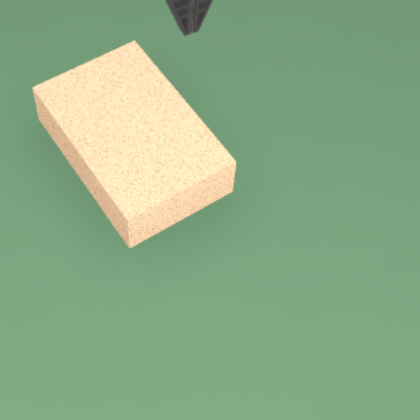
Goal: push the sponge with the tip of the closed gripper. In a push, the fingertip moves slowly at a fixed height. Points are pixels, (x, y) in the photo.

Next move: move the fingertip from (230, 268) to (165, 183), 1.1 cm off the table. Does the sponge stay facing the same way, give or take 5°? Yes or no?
Yes
